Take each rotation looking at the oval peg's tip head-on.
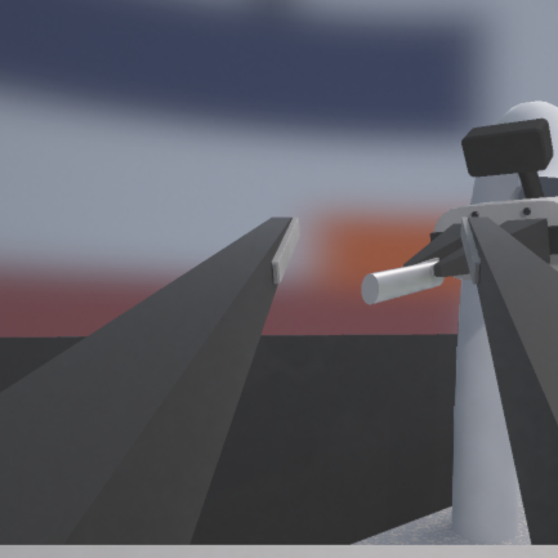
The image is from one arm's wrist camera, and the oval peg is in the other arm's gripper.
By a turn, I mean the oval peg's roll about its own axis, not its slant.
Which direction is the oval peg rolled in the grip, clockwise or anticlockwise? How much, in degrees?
9° clockwise
